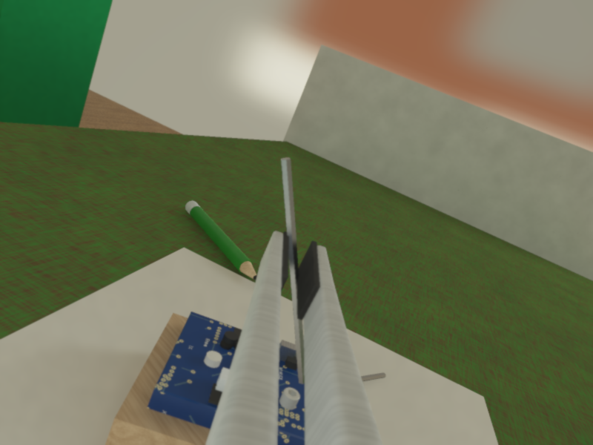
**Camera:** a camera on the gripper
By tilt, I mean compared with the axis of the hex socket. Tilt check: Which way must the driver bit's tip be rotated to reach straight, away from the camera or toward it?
The tip must be rotated 8° toward the camera.

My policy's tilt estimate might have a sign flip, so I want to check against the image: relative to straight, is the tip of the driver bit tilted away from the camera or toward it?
The tip is tilted away from the camera.

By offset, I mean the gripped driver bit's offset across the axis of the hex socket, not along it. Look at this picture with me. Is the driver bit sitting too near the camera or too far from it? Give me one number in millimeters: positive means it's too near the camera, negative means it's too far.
+5 mm

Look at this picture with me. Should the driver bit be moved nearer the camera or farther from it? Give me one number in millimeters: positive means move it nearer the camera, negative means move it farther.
-5 mm

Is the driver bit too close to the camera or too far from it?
Too close

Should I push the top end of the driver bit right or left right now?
Right
